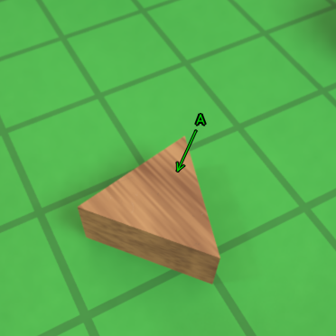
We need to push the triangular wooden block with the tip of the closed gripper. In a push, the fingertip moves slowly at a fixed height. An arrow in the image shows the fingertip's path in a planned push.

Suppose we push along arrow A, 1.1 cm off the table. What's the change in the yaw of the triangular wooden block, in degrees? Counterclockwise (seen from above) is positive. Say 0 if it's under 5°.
0
